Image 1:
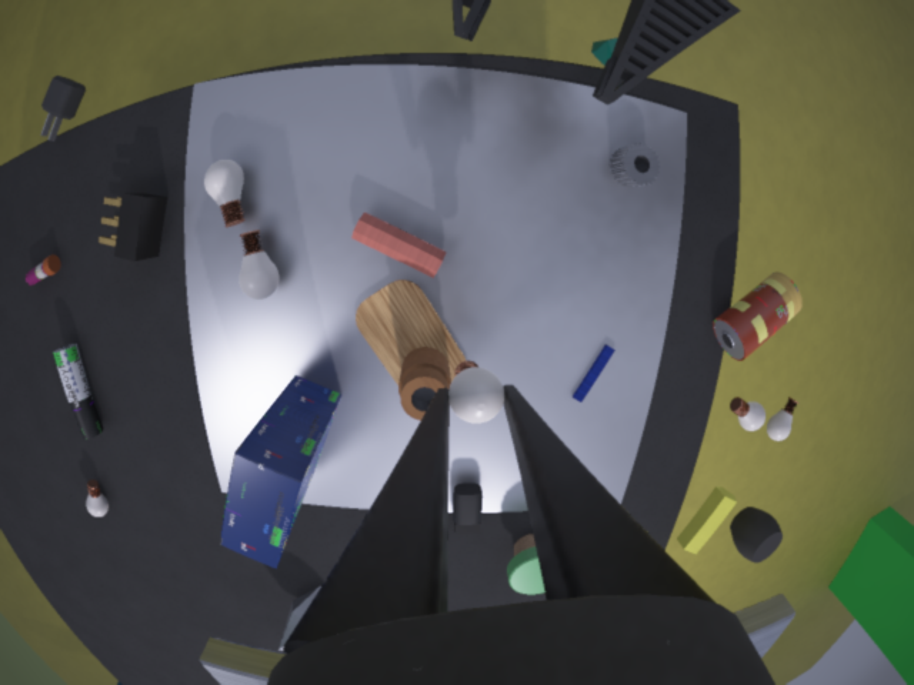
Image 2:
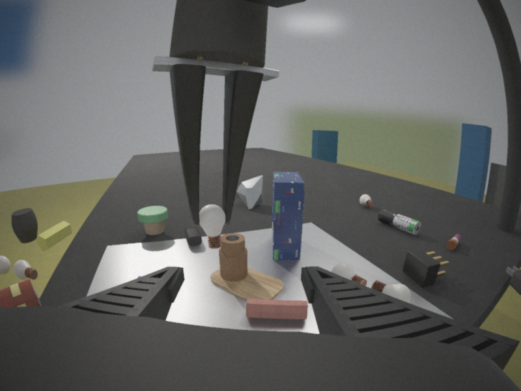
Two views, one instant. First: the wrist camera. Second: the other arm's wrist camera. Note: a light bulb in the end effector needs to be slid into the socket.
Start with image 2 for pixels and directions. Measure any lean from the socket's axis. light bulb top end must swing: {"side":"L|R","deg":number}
{"side":"R","deg":3.1}
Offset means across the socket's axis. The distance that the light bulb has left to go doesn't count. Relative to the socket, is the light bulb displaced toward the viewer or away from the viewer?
Toward the viewer
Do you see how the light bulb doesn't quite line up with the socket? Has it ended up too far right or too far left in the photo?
It's ended up too far left.
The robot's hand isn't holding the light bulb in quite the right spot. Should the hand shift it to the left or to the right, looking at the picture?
It should shift it to the right.
